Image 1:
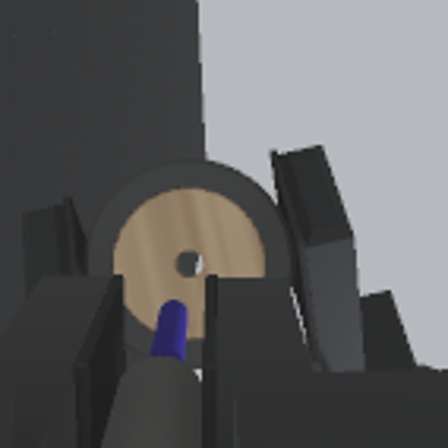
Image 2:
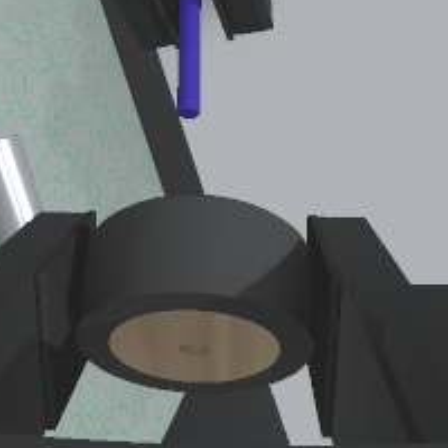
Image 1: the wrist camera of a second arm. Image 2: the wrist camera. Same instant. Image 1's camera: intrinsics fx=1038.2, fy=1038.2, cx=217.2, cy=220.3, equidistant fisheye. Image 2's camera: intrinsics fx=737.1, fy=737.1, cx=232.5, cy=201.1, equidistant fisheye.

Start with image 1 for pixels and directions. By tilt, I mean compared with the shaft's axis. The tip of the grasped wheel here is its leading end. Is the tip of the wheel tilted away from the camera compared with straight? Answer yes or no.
no
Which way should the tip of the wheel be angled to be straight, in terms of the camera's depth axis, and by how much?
Away from the camera, 11.4°
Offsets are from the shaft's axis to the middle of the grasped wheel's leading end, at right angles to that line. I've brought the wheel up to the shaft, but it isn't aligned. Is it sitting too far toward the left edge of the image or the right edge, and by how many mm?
The right edge, 1 mm
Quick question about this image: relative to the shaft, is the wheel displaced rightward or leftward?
It's displaced rightward.
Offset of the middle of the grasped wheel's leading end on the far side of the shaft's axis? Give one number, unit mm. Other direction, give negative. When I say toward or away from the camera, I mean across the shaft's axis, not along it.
-1
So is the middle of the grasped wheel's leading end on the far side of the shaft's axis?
No
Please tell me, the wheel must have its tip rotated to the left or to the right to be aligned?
To the right.
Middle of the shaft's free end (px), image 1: x=173, y=313
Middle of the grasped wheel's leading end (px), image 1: x=188, y=264
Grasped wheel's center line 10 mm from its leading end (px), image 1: x=190, y=262
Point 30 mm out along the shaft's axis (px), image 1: x=182, y=261
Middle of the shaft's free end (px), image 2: x=188, y=114
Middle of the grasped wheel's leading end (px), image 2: x=198, y=257
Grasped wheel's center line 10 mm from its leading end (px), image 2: x=195, y=321
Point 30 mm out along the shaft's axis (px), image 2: x=188, y=304
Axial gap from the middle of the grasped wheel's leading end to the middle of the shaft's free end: 23 mm
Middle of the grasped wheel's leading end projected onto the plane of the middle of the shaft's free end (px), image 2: x=198, y=116
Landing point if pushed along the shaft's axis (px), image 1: x=183, y=304
